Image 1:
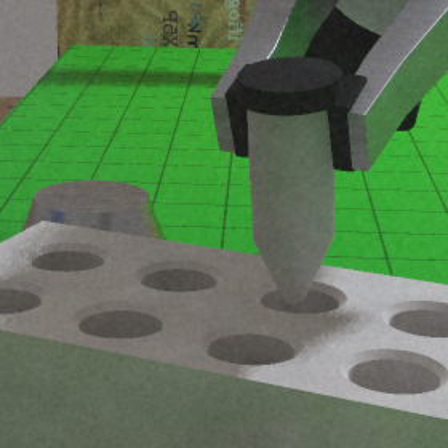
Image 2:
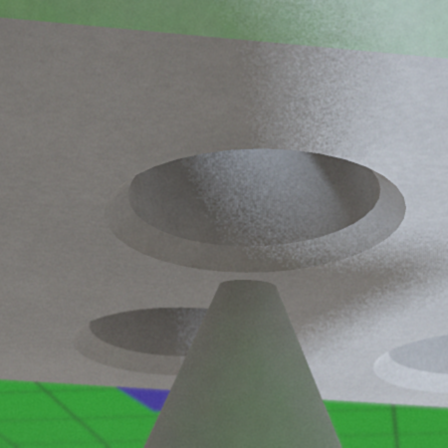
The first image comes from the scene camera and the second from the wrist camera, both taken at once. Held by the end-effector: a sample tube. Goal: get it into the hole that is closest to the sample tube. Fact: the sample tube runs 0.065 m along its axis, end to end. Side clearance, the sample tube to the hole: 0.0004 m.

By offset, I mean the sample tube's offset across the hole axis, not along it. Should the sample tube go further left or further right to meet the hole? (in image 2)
right
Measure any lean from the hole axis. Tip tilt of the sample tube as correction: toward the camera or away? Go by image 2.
As correction, the tip should be tilted 8.7° away from the camera.
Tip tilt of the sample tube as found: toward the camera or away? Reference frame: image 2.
As found, the tip is tilted 8.7° toward the camera.
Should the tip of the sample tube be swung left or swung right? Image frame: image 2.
It should be swung left.
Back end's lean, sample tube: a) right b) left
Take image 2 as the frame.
b
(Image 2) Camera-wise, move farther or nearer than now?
Nearer
